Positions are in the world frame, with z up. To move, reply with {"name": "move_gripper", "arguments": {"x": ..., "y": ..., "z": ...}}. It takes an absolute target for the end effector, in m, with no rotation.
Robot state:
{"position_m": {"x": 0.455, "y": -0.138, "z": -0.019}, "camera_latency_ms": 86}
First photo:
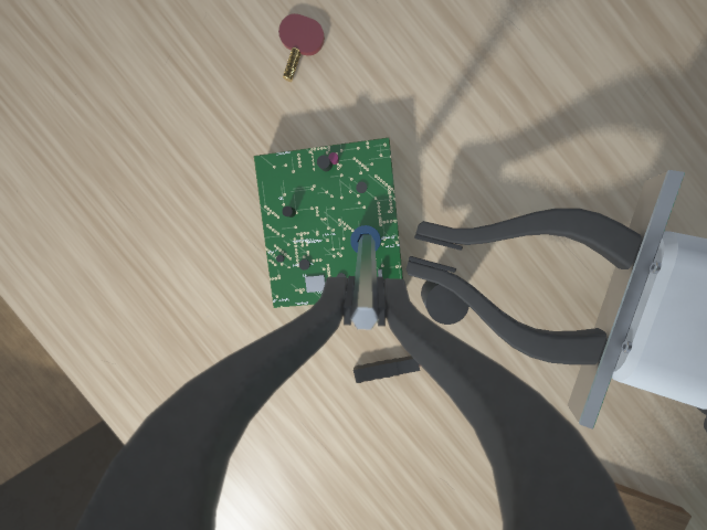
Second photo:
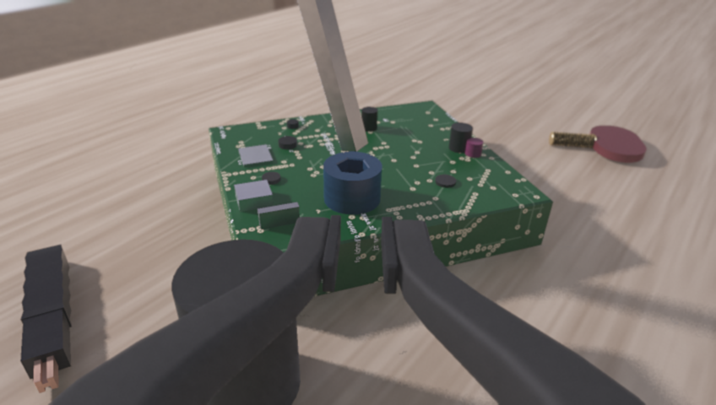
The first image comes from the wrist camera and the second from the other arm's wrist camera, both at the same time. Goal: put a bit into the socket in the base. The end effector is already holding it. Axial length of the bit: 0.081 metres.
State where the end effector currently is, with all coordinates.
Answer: {"x": 0.455, "y": -0.138, "z": -0.019}
